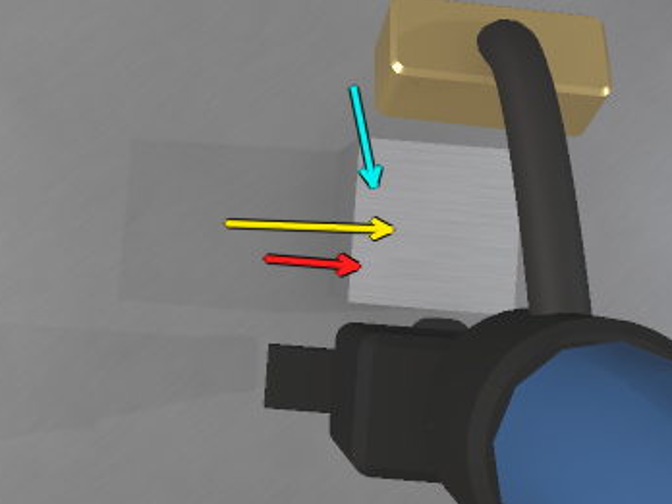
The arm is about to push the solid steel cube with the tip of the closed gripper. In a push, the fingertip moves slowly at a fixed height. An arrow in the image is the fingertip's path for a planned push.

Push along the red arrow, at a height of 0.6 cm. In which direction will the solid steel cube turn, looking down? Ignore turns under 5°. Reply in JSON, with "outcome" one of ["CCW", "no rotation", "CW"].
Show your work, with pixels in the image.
The push goes from (267, 258) to (356, 266).
In the image, it goes mostly right.
The center of mass is at (419, 227). Projected to the push's height, it's at (407, 229).
The push's line passes below the center of mass.
Pushing right, below the center of mass, turns it counterclockwise.
Answer: {"outcome": "CCW"}
